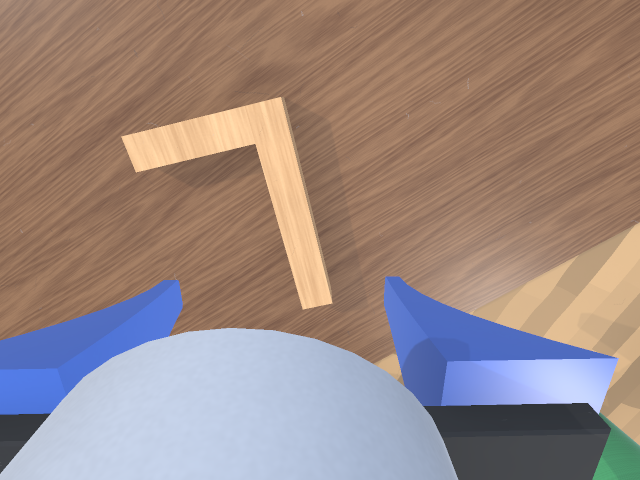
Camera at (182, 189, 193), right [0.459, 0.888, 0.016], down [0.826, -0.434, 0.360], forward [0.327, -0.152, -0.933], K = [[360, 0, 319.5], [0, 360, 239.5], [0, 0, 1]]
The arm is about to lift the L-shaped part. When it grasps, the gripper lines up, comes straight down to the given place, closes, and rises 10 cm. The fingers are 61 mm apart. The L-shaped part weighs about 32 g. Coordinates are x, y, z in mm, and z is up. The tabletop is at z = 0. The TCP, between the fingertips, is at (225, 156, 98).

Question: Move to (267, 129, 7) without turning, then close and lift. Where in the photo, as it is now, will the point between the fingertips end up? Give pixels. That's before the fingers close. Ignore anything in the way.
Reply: (291, 290)

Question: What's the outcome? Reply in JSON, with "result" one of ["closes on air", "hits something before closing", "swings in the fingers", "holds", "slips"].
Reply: {"result": "holds"}
